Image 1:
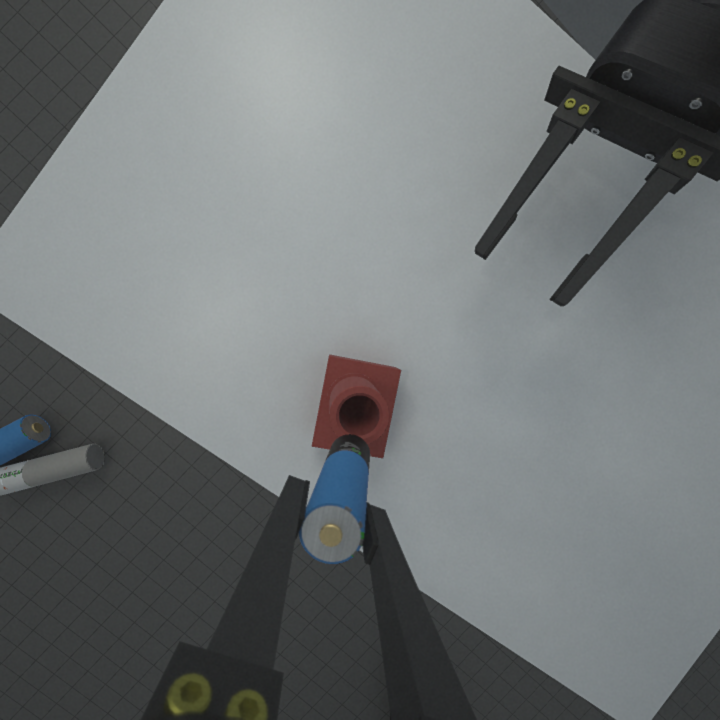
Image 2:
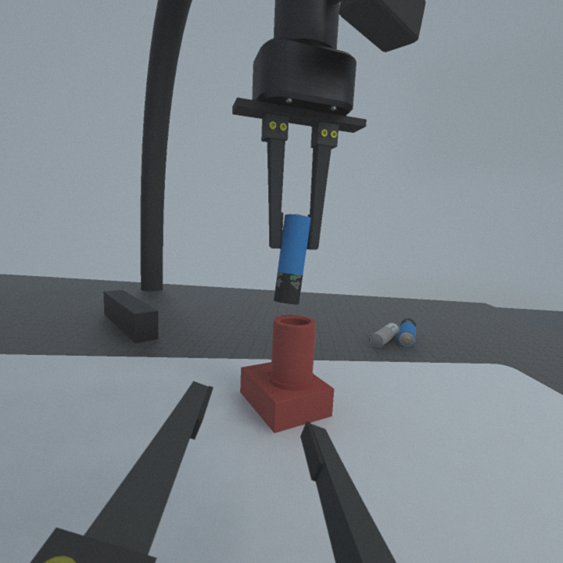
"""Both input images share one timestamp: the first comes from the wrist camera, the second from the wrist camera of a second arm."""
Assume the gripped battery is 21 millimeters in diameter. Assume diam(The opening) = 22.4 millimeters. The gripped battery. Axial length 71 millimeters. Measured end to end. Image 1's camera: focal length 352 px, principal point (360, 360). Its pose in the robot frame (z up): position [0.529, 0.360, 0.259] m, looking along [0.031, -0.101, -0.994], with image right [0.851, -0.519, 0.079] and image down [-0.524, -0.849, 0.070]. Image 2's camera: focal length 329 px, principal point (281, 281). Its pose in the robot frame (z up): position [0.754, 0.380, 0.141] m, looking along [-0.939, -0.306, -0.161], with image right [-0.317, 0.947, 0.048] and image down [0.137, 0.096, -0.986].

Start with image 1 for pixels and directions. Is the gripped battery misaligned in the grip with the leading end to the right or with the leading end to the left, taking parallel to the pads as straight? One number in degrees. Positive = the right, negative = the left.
7

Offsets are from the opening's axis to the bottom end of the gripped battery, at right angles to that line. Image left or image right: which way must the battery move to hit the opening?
Image right

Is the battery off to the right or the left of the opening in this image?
The left

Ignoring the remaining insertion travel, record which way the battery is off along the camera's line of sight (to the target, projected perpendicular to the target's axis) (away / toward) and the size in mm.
Away, 15.5 mm

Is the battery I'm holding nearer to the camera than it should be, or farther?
It's farther than it should be.

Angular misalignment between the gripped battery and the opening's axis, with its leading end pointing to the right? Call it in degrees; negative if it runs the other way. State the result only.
8

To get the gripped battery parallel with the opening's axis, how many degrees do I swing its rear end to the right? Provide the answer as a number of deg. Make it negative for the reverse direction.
8
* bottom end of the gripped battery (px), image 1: (349, 453)
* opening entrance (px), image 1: (359, 416)
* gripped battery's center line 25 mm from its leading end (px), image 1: (345, 474)
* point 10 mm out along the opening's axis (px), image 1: (361, 420)
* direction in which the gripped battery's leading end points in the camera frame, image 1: [0.06, -0.10, 0.99]
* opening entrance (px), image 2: (294, 320)
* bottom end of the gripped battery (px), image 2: (286, 302)
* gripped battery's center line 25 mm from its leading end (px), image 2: (290, 272)
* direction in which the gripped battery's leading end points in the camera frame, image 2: [-0.13, 0.99, 0.05]
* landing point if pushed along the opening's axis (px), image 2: (285, 314)
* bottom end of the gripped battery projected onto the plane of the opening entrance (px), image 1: (349, 447)

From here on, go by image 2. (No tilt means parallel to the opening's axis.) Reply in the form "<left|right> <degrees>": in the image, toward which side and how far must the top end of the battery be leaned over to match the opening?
left 5
